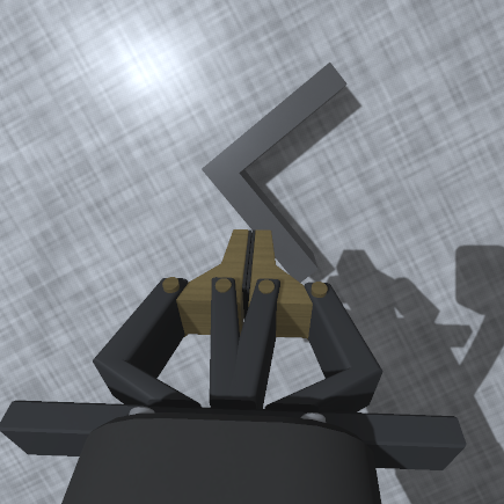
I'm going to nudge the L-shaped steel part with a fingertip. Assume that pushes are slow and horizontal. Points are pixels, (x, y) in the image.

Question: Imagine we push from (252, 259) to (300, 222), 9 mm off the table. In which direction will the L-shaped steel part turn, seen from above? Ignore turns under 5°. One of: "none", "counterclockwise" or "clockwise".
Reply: counterclockwise

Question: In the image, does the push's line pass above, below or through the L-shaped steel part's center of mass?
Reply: Below it

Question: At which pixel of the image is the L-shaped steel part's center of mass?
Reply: (271, 170)

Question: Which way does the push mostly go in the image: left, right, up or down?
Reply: right
